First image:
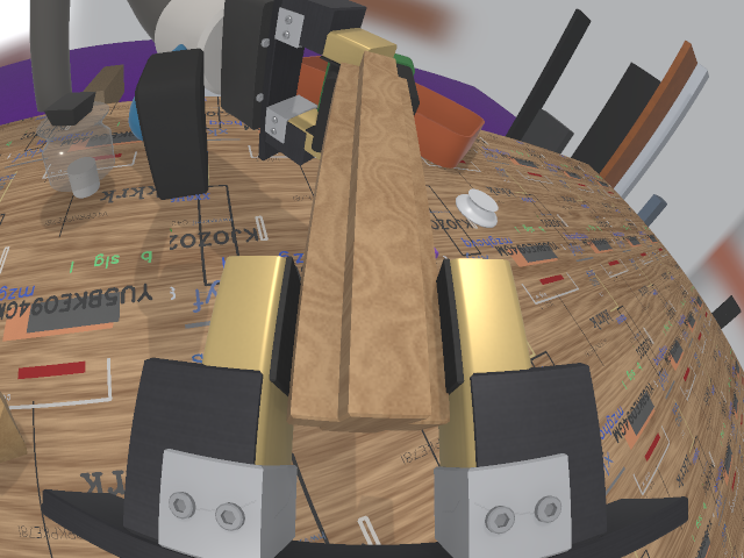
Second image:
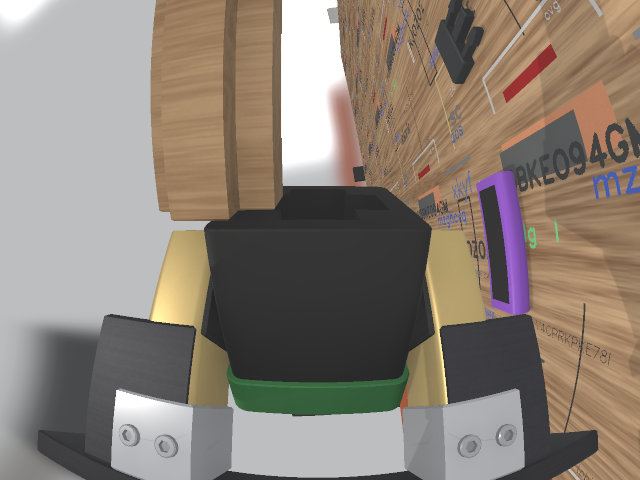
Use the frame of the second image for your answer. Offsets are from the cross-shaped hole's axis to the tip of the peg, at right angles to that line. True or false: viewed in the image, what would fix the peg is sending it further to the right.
True
